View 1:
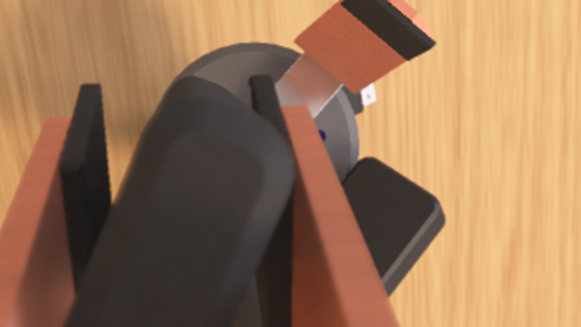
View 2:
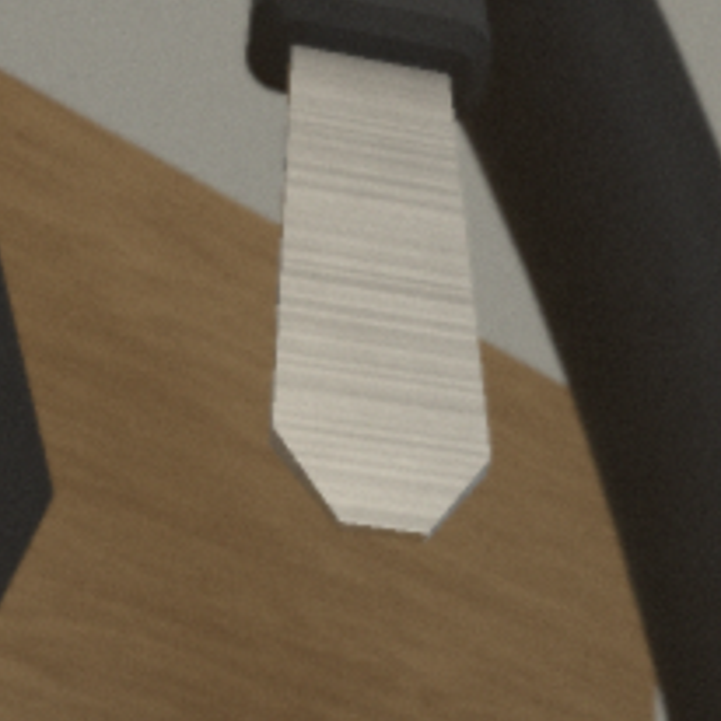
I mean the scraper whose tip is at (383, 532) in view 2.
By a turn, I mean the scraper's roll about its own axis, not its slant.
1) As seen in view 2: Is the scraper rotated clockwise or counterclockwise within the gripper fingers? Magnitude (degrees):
Counterclockwise, 25.0 degrees
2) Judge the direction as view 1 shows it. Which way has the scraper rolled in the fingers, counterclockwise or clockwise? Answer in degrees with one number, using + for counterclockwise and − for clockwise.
-25.0
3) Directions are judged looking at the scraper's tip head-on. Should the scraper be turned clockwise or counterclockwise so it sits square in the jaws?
Clockwise
